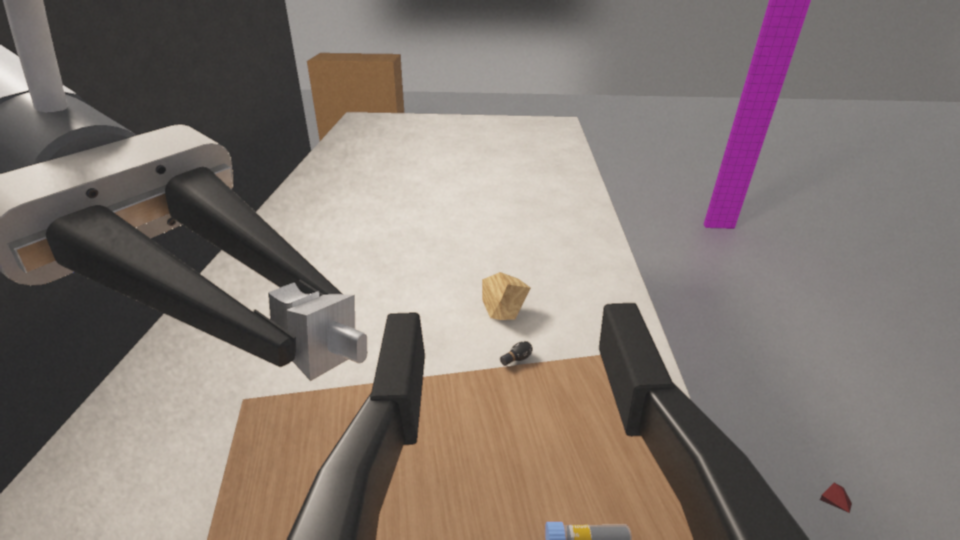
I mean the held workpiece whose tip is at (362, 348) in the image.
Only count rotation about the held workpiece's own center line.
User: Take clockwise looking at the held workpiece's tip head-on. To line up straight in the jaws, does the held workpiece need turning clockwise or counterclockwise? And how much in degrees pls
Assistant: counterclockwise, 13°
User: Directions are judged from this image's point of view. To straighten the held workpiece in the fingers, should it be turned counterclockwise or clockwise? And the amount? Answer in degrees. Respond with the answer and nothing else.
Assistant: counterclockwise, 13°
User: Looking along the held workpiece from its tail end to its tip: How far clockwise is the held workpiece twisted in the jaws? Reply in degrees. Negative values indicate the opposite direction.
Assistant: -13
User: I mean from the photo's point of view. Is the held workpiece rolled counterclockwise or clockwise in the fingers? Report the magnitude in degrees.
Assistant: clockwise, 13°
